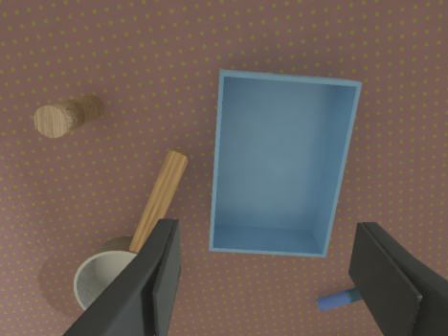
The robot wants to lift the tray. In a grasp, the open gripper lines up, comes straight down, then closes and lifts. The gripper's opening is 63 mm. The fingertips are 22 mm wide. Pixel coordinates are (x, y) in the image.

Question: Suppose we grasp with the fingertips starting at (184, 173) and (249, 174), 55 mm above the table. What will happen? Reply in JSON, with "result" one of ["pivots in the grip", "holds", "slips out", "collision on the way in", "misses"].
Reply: {"result": "misses"}
